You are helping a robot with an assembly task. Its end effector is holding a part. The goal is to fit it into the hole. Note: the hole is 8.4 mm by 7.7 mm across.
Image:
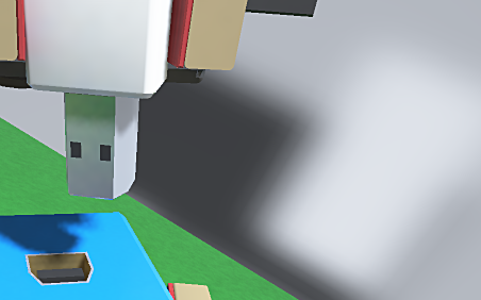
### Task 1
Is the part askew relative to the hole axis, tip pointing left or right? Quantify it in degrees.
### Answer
3 deg right

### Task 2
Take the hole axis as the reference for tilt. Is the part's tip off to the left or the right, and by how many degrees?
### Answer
The right, 3°

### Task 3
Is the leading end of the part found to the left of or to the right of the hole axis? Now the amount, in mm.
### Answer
4.6 mm right

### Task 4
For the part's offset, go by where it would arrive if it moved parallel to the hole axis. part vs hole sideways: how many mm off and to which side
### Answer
4.6 mm, right

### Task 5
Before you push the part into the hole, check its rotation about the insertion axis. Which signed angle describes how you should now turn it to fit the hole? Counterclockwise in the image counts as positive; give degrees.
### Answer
+27°

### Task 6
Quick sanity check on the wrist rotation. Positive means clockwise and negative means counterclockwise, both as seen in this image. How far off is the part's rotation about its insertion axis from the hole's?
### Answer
27°

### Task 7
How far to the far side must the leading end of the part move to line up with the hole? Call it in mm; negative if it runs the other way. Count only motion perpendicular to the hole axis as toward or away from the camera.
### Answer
-0.9

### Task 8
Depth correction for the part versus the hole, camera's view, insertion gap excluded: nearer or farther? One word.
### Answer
nearer

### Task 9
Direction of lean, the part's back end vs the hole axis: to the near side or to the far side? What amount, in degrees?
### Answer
0 deg

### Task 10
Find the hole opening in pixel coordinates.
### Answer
(60, 268)

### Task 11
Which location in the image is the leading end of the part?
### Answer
(98, 187)

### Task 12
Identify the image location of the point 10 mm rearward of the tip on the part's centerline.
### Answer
(99, 104)

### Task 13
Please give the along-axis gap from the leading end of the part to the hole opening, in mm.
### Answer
11.6

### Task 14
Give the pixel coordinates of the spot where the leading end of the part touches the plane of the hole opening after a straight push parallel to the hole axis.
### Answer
(93, 266)
